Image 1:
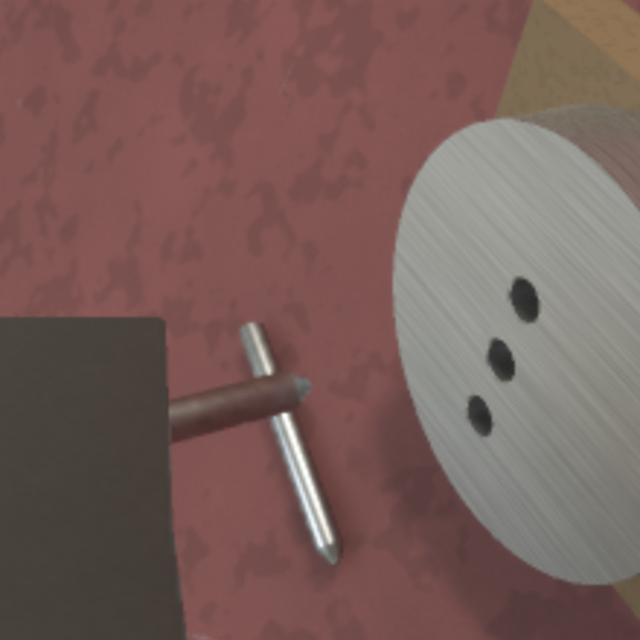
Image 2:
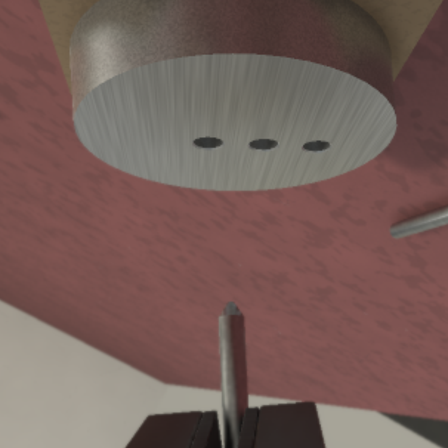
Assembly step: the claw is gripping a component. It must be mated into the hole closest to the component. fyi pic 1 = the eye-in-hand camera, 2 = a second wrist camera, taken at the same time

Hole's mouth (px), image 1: (523, 301)
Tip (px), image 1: (309, 385)
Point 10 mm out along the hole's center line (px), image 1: (449, 319)
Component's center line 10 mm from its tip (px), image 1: (225, 407)
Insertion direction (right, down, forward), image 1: [0.92, -0.20, 0.34]
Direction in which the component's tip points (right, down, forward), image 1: [0.91, -0.20, 0.37]
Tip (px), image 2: (230, 302)
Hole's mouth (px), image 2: (208, 143)
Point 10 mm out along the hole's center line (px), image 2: (212, 199)
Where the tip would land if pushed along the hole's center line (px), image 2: (219, 137)
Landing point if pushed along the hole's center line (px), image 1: (532, 327)
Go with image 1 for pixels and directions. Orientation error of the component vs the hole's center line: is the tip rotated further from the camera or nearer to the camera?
Further
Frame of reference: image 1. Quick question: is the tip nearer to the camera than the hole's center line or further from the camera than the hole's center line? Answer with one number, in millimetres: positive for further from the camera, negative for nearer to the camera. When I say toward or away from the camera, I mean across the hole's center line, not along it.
-0.3
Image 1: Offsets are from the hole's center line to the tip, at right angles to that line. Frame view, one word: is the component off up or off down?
down
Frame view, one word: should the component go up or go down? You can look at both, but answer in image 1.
up
